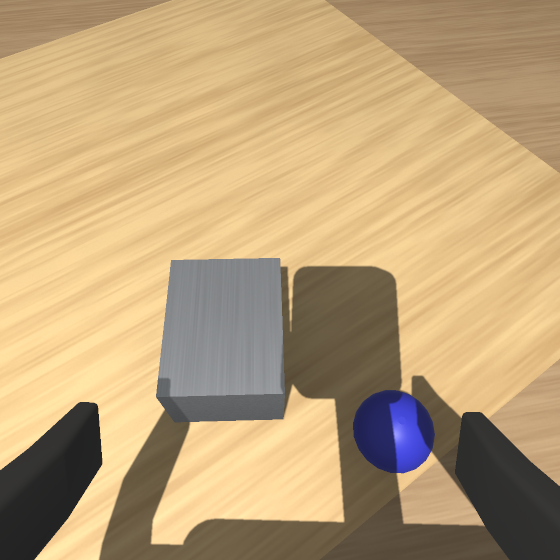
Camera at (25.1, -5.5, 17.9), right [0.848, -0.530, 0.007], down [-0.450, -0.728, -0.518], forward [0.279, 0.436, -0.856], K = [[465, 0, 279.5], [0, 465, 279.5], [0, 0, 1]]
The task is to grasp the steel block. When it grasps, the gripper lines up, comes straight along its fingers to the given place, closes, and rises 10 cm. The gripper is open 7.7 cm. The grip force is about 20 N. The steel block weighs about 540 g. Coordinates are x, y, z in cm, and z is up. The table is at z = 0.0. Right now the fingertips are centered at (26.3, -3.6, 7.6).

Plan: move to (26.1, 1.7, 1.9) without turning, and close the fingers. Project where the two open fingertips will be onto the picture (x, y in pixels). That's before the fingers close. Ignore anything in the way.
(93, 349) and (302, 354)

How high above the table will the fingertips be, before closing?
1.9 cm

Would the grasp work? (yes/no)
yes

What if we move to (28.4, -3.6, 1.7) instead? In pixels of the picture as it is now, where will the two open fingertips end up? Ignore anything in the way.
(217, 441) and (446, 447)

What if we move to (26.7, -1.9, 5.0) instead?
(122, 395) and (396, 402)
